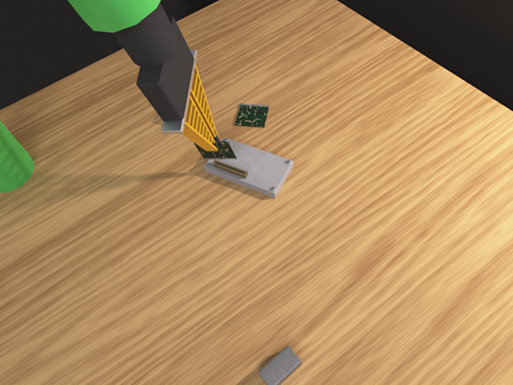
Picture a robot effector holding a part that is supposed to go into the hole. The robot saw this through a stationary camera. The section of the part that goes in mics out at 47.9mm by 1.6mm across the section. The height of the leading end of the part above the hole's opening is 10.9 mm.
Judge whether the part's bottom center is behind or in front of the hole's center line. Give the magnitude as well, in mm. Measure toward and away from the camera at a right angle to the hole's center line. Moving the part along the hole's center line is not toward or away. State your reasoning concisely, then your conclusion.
Bottom at (220, 158), hole at (229, 167)
Gap along the axis ≈ 10.9 mm
Pushed straight in, it lands at (221, 163)
Its miss has a component of 5.9 px away from the viewer
Scale that way ≈ 0.55 px/mm
Offset = 5.9 / 0.55 = 10.7 mm
Final answer: 10.7 mm behind
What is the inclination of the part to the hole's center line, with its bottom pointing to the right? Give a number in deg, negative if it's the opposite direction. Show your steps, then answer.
Bottom at (220, 158)
20 mm back along its center line: (216, 152)
If it were straight, that would be at (218, 150)
The difference has a component of 2.2 px to the left
At about 0.72 px/mm, that's 2.2 / 0.72 = 3.1 mm
Its top leans asin(3.1 / 20) = 9° that way, so its bottom points to the right
Final answer: 9
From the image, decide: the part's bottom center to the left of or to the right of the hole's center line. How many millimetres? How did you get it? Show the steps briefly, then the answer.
Bottom at (220, 158), hole at (229, 167)
Gap along the axis ≈ 10.9 mm
Pushed straight in, it lands at (221, 163)
Its miss has a component of 6.7 px to the left
Scale that way ≈ 0.7 px/mm
Offset = 6.7 / 0.7 = 9.6 mm
Final answer: 9.6 mm left
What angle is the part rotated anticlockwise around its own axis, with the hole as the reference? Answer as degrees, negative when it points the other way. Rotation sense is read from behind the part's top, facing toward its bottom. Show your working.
Across its bottom, its midline runs from (205, 159) to (236, 158)
Matched to the hole, that would run from (206, 154) to (234, 163)
So it's rolled about 21° anticlockwise
Final answer: 21
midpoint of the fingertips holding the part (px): (213, 146)
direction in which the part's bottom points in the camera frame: [0.20, 0.40, 0.90]
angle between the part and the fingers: 0°
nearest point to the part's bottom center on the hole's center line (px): (228, 163)
